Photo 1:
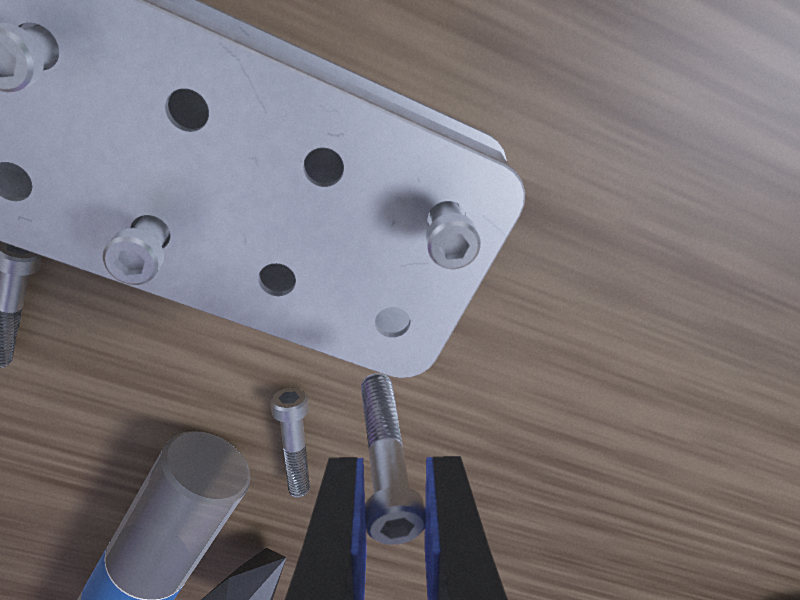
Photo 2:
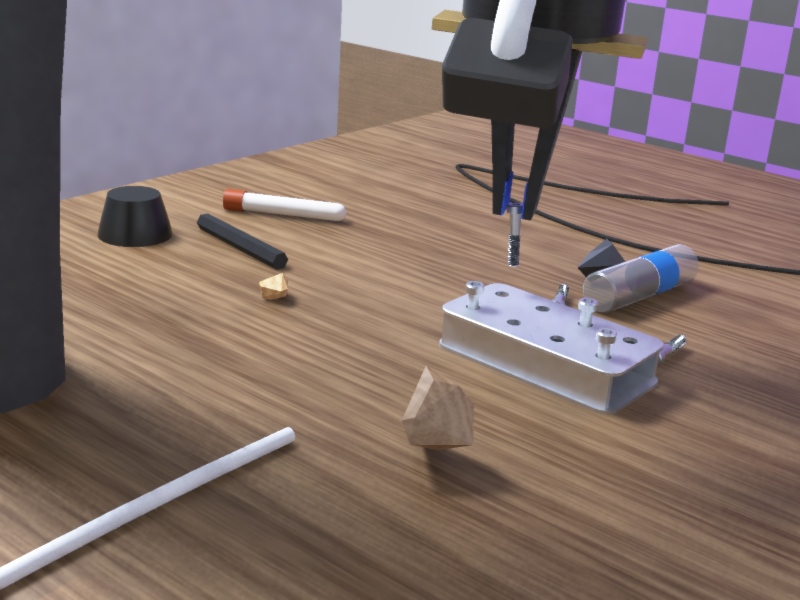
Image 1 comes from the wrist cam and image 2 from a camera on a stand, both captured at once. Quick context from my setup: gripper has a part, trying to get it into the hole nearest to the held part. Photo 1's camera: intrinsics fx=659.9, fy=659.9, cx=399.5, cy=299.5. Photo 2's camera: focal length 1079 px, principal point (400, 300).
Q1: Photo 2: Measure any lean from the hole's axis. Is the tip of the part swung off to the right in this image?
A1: Yes.
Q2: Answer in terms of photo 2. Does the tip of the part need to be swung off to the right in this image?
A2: No.
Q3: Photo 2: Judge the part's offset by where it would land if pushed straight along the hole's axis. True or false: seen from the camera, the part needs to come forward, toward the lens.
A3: True
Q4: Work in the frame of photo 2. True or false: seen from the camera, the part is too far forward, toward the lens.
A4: False
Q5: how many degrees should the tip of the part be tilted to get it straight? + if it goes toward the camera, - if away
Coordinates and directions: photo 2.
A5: -7°
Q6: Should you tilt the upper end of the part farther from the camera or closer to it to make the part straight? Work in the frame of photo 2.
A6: closer
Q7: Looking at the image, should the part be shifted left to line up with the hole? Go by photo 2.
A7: Yes
